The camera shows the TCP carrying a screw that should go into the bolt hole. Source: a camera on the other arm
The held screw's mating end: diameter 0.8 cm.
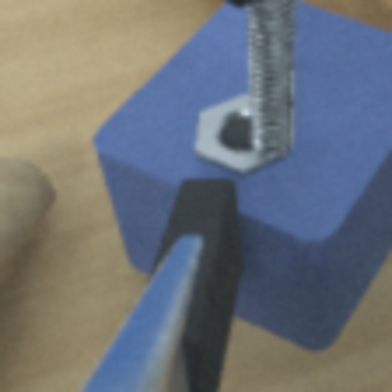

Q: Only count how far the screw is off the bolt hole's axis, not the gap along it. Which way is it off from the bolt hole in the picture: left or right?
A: Right

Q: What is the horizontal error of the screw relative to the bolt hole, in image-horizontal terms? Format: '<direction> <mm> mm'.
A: right 5.0 mm

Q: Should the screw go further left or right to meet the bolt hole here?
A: left

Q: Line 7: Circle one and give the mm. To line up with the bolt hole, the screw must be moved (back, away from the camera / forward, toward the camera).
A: Back, away from the camera, 4.5 mm

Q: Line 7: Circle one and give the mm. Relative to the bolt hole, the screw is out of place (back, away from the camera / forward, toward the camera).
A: Forward, toward the camera, 4.5 mm

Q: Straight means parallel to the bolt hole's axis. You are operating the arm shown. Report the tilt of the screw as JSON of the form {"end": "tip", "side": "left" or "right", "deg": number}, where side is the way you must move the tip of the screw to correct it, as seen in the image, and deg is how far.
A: {"end": "tip", "side": "right", "deg": 2.2}

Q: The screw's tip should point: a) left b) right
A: b
